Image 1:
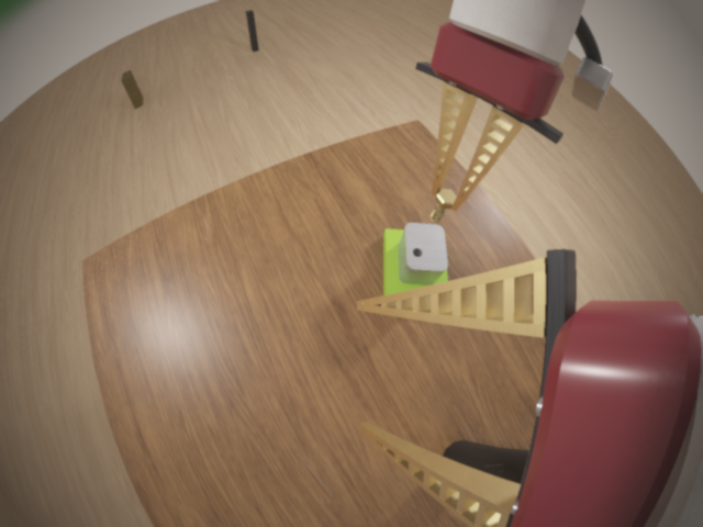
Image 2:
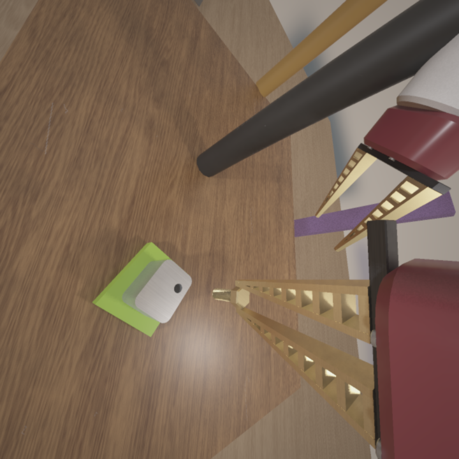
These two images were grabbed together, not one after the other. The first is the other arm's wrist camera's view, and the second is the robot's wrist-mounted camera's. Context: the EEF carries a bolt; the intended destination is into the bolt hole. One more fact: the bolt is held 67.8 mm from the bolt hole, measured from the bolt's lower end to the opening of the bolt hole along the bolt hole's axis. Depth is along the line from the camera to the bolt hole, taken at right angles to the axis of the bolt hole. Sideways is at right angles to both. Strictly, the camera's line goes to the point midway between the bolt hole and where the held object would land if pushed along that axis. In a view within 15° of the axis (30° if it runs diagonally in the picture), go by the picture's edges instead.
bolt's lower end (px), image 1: (435, 218)
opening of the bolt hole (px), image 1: (417, 252)
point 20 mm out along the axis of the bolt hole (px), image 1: (422, 243)
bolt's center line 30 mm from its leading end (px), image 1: (446, 198)
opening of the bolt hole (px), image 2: (178, 288)
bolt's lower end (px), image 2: (215, 293)
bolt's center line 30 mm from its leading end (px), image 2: (240, 296)
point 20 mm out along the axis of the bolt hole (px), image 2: (187, 289)
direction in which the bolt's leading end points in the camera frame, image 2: [-0.71, 0.16, 0.69]
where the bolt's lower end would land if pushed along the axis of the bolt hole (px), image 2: (178, 288)
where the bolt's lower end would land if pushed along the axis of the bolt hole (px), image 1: (417, 252)

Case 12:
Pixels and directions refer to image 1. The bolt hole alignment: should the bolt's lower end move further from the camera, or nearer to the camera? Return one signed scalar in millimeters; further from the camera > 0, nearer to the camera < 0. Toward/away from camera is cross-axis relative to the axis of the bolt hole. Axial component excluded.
0.0
